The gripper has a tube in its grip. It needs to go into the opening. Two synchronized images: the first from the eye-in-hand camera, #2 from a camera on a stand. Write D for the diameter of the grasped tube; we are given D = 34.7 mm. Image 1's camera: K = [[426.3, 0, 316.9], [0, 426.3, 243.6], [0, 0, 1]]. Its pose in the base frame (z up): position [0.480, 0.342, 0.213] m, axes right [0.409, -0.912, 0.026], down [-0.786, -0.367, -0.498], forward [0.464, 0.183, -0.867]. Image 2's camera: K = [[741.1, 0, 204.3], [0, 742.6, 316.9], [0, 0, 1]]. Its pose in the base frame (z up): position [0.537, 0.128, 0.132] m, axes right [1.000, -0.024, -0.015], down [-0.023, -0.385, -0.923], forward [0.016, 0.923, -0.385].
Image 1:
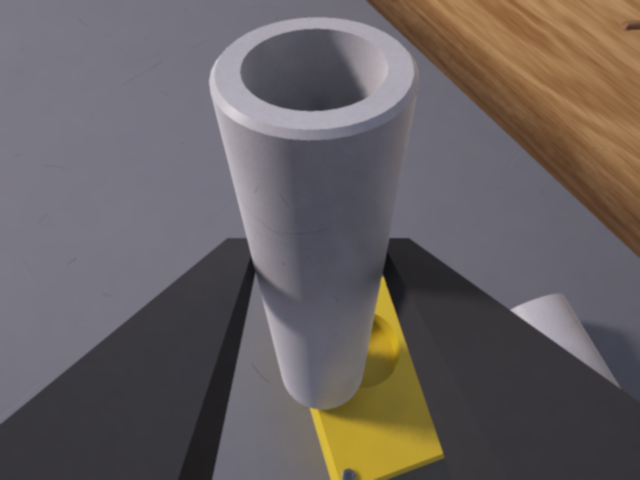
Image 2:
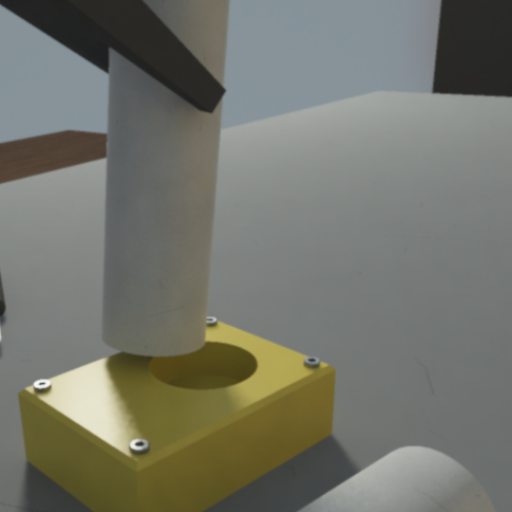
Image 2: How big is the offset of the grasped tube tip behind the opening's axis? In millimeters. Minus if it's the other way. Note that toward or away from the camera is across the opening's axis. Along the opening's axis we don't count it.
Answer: 12.0

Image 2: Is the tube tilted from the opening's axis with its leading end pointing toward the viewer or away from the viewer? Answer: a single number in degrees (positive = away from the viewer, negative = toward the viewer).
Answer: -5

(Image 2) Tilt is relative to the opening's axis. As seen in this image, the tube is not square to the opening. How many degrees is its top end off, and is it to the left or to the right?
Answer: 5 degrees, to the right

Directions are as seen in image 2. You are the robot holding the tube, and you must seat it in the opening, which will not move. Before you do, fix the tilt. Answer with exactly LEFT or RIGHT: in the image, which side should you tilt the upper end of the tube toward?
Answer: LEFT
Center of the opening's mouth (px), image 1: [360, 347]
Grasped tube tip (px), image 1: [322, 367]
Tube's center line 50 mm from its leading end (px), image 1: [320, 312]
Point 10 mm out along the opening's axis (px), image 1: [363, 340]
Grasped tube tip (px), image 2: [153, 337]
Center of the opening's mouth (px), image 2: [203, 363]
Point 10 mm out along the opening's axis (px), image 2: [202, 335]
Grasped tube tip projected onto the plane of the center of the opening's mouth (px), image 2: [154, 349]
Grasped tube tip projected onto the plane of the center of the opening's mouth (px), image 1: [321, 369]

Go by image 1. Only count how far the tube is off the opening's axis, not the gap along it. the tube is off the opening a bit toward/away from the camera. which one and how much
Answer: toward, 14.8 mm
